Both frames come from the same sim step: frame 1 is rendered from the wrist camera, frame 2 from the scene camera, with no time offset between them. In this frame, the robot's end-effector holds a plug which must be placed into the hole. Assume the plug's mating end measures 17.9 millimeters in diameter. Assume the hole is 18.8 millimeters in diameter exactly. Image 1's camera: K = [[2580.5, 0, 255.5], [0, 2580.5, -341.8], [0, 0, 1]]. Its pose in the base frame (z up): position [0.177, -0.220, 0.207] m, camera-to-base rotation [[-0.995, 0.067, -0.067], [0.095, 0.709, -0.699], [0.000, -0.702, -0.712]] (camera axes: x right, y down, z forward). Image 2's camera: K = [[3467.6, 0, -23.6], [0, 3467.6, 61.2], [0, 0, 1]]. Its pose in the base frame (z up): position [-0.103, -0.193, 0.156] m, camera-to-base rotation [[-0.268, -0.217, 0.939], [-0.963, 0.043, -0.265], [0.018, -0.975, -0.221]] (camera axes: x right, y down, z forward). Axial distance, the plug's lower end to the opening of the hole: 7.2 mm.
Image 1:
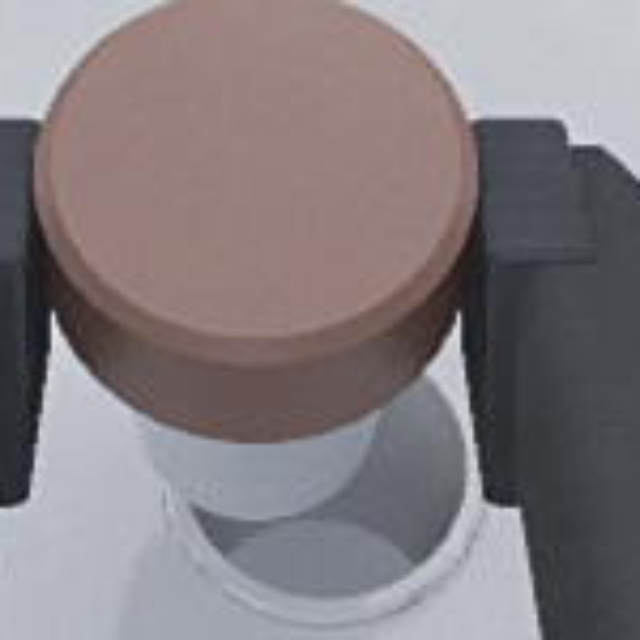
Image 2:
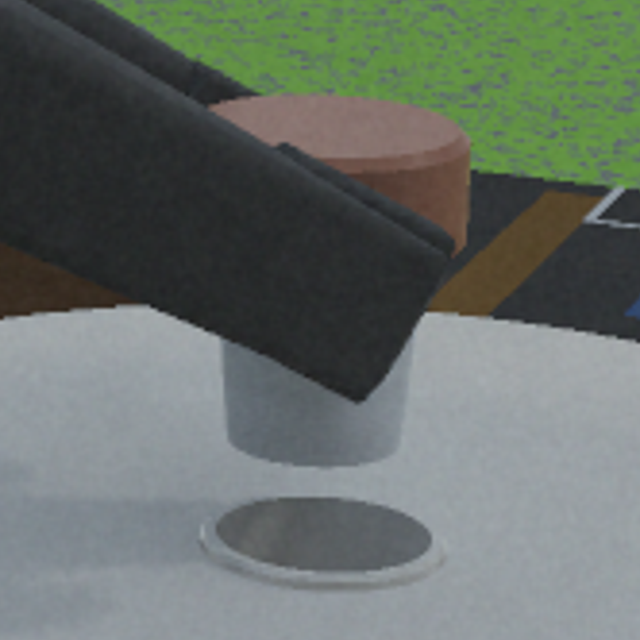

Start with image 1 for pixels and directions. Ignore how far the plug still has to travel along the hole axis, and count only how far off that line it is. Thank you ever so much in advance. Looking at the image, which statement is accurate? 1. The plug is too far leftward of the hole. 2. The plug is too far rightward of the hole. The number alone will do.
1
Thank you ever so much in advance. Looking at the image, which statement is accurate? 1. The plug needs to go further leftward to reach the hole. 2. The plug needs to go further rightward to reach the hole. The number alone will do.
2
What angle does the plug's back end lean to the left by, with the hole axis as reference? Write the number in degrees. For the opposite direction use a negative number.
0
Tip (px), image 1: (255, 406)
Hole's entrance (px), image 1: (325, 461)
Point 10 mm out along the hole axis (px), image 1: (328, 384)
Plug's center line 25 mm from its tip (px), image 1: (255, 188)
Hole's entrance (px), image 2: (323, 533)
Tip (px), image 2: (313, 438)
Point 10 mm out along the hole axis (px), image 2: (328, 424)
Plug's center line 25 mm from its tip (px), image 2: (324, 163)
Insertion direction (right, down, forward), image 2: [-0.02, 0.98, 0.22]
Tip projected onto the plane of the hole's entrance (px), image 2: (310, 515)
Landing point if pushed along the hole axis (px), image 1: (255, 460)
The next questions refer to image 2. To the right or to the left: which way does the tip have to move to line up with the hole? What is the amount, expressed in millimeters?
Right, 1.2 mm
